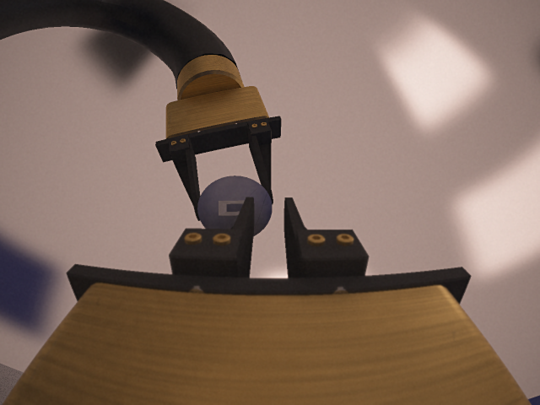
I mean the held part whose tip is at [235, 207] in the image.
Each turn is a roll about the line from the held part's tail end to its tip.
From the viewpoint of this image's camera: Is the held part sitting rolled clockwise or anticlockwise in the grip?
clockwise

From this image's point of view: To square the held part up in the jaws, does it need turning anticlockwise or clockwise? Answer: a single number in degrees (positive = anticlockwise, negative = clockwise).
11

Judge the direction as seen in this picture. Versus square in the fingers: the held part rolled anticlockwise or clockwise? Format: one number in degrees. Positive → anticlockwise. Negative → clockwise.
-11

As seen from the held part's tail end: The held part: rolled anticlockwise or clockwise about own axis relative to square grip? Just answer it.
anticlockwise
